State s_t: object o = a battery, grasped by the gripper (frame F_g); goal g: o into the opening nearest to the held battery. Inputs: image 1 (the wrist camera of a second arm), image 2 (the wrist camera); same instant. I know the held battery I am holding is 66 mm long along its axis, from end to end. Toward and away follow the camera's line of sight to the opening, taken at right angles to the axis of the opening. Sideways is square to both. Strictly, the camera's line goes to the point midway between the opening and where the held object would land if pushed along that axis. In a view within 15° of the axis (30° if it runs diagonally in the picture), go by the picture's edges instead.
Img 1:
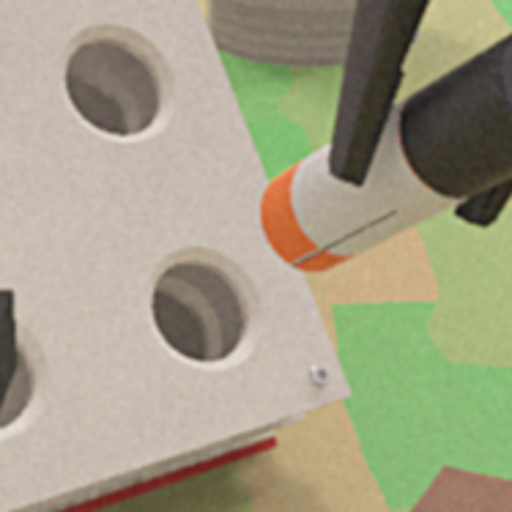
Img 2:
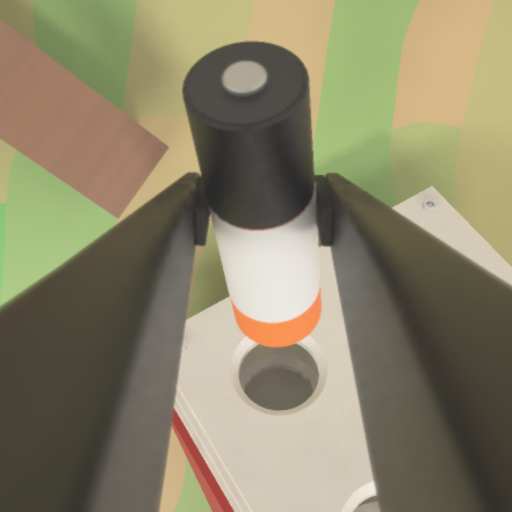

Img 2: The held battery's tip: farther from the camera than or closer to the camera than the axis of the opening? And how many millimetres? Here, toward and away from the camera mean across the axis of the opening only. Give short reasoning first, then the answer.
Img 2: tip at (277, 308), opening at (278, 368)
Img 1: tip at (304, 222), opening at (205, 308)
Let g be the gap along the axis, d the offset away from img 2's camera, and s the offset to the right in img 2
s ≈ -0.1 mm
In img 2 it looks 12.3 mm out along the axis: 0.42 g + 0.91 d = 12.3
In img 1 it looks 22.4 mm out along the axis: 0.52 g - 0.63 d - 0.57 s = 22.4
Solving: g = 38.1 mm, d = -4.0 mm
Final answer: closer, 4.0 mm

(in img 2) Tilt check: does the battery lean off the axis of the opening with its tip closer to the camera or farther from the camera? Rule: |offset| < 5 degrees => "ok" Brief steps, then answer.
Tip at (277, 308)
50 mm back along its center line: (254, 150)
If it were straight, that would be at (276, 153)
The difference has a component of 3.4 px farther from the camera
At about 4.83 px/mm, that's 3.4 / 4.83 = 0.7 mm
Its rear end leans asin(0.7 / 50) = 1° that way, so its tip points closer to the camera
Final answer: ok
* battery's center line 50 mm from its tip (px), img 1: (482, 122)
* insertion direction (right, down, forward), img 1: [-0.45, 0.27, 0.85]
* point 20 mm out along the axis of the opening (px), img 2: (278, 331)
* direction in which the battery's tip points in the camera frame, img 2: [0.11, 0.61, 0.79]
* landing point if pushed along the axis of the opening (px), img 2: (278, 383)
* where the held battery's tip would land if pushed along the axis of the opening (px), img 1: (208, 289)

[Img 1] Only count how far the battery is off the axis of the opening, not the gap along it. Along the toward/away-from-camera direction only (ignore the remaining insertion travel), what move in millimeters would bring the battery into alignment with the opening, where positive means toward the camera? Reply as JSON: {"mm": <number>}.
{"mm": 3.0}

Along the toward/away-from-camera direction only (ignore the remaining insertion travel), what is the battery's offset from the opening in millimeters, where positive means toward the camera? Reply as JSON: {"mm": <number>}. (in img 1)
{"mm": -3.0}
